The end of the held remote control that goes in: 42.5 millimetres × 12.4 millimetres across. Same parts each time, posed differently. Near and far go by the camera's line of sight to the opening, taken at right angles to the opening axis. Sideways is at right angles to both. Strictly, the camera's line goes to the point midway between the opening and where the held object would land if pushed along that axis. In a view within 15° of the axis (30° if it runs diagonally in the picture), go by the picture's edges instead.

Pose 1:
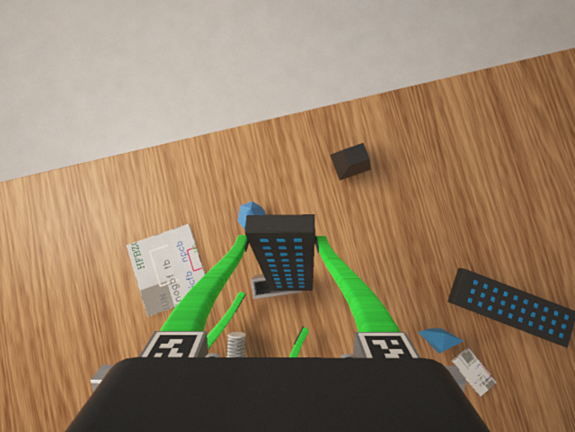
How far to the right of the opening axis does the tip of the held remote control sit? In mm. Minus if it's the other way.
15.8
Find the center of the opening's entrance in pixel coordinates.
[276, 285]
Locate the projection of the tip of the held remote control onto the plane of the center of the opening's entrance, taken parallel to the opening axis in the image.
[291, 283]

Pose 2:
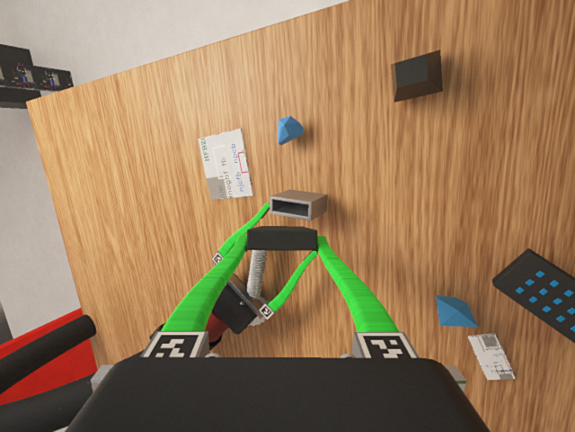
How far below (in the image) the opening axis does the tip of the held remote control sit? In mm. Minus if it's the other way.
18.8
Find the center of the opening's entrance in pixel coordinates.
[289, 208]
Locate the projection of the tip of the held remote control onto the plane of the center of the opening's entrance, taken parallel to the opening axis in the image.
[288, 228]

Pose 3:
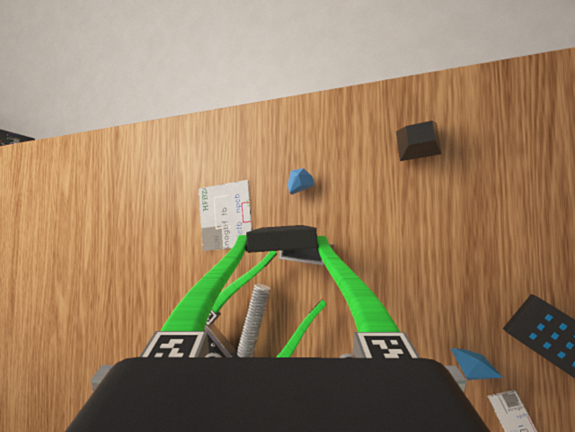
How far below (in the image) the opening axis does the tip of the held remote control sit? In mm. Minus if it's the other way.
-23.1
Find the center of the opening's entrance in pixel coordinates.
[301, 252]
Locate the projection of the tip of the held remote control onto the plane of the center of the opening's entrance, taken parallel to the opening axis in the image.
[284, 231]

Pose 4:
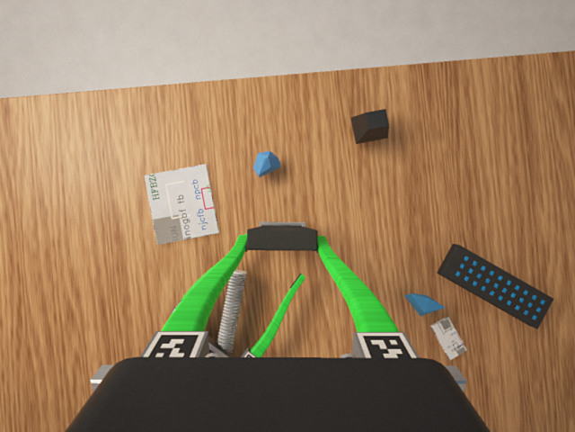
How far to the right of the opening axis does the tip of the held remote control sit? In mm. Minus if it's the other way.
0.0
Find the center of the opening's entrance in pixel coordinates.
[282, 231]
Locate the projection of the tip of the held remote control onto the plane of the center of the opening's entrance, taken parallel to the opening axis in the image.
[282, 231]

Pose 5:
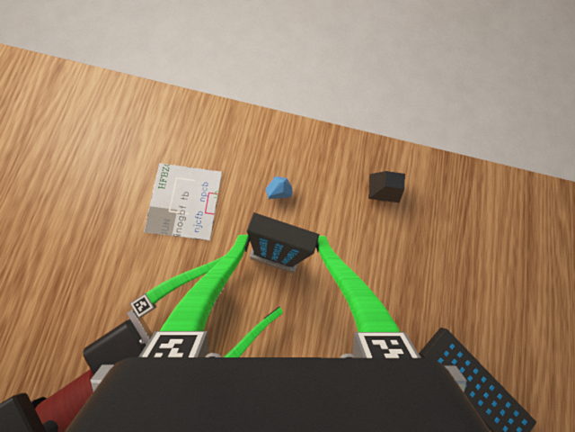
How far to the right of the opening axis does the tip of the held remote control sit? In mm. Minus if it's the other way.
0.0
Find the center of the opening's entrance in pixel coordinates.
[275, 254]
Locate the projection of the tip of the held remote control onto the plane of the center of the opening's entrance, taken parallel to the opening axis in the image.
[275, 254]

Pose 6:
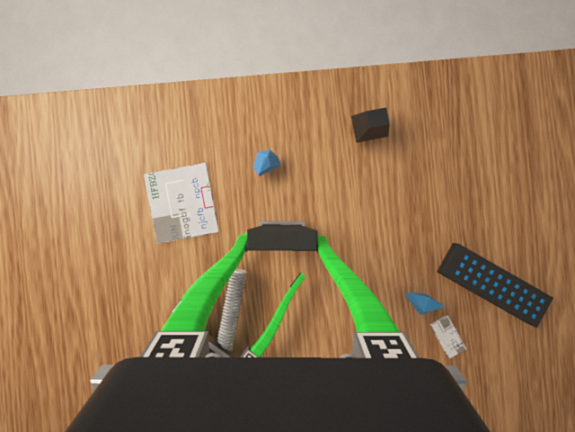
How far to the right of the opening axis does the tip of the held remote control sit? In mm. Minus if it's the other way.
0.1
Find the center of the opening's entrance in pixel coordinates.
[282, 230]
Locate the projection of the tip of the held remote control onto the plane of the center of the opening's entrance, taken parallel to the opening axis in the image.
[282, 230]

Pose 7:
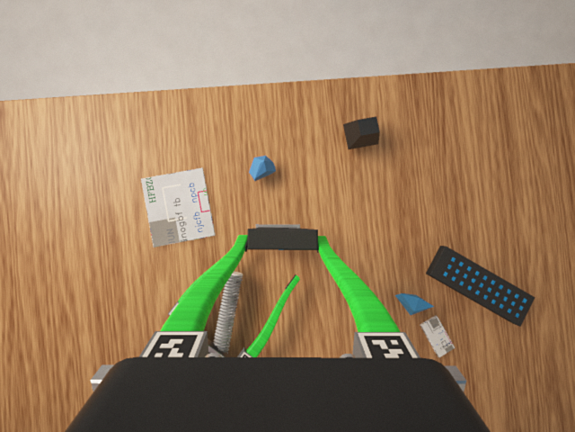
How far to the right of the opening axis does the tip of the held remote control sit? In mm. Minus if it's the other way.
0.0
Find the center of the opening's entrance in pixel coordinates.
[277, 233]
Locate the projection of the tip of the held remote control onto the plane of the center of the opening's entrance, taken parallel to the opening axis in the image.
[277, 233]

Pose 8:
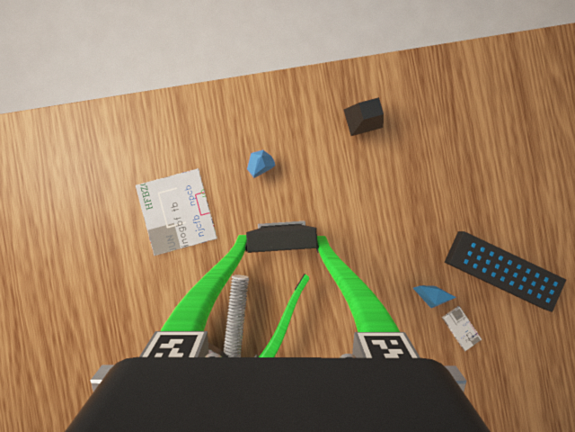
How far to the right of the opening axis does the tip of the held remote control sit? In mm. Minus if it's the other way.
0.1
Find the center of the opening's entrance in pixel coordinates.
[282, 231]
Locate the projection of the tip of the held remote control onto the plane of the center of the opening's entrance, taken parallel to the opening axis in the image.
[282, 231]
